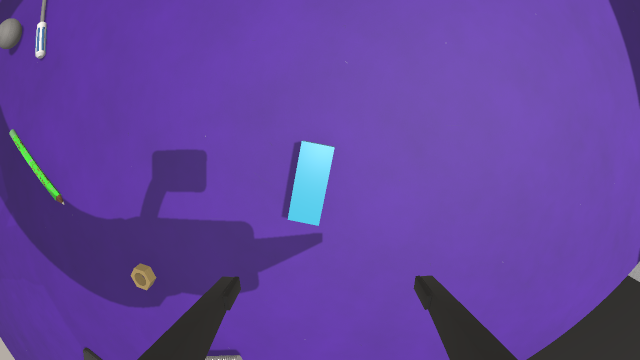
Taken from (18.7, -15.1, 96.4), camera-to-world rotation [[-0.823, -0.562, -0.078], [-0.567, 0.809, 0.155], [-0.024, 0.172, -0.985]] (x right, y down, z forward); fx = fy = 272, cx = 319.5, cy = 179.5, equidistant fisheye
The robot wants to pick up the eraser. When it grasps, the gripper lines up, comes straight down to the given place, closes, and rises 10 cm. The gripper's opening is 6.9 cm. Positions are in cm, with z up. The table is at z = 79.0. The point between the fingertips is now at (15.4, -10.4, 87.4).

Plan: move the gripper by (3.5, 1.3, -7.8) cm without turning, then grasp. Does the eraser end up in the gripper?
No.

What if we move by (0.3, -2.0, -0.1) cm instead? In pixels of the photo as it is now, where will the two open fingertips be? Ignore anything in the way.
(257, 241) and (440, 237)

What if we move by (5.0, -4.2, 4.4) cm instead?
(99, 120) and (429, 101)

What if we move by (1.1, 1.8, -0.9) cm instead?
(209, 284) and (363, 290)

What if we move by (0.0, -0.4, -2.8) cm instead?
(260, 248) and (403, 246)

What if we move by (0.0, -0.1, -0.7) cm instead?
(245, 273) and (410, 272)

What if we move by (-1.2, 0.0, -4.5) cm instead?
(282, 252) and (406, 250)

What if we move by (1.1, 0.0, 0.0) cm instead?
(218, 268) and (394, 270)
